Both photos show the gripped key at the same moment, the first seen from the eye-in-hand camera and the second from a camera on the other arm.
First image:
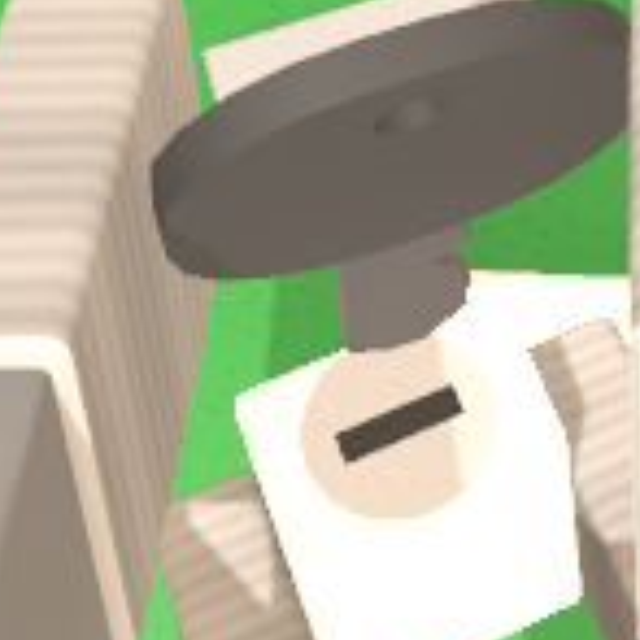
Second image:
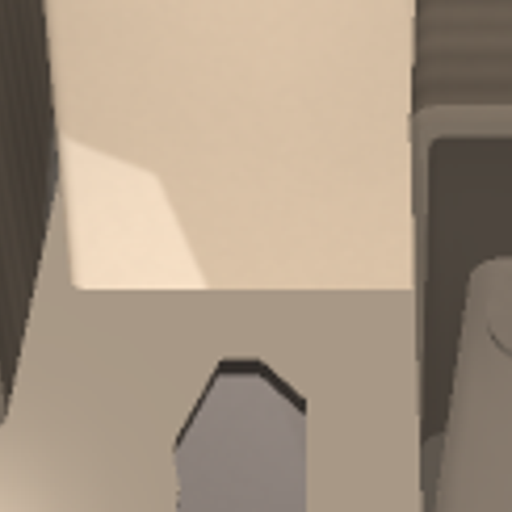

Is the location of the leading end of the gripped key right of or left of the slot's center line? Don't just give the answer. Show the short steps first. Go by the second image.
Tip at [239, 367], slot at [259, 203]
Gap along the axis ≈ 13.2 mm
Pushed straight in, it lands at [229, 203]
Its miss has a component of 29.5 px left
Scale that way ≈ 16.2 px/mm
Offset = 29.5 / 16.2 = 1.8 mm
So: Left
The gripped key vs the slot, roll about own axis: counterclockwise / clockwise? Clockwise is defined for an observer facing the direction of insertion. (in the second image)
Clockwise
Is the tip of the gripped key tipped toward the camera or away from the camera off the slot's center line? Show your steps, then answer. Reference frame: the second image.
Tip at [239, 367]
10 mm back along its center line: [240, 509]
If it were straight, that would be at [245, 483]
The difference has a component of 28.6 px toward the camera
At about 12.31 px/mm, that's 28.6 / 12.31 = 2.3 mm
Its back end leans asin(2.3 / 10) = 13° that way, so its tip points away from the camera
So: Away
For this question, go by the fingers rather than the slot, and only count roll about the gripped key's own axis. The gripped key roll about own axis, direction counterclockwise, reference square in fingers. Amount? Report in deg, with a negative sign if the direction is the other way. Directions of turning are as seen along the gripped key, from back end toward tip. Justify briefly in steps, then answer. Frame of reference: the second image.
Across its tip, its midline runs from [219, 367] to [259, 366]
Square in the fingers, that would run from [219, 371] to [258, 362]
So it's rolled about 20° counterclockwise
So: +20
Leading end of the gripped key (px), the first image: [406, 330]
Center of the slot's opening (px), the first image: [399, 423]
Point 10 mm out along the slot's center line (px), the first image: [385, 361]
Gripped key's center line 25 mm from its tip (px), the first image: [404, 222]
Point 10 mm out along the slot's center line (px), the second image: [265, 328]
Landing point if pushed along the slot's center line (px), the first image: [423, 414]
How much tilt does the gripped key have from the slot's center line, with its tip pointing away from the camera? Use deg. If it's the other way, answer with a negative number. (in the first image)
+13
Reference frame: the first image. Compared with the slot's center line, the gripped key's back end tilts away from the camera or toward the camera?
Toward
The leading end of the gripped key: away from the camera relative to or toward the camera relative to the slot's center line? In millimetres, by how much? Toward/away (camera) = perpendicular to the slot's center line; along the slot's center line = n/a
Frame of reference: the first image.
0.3 mm away
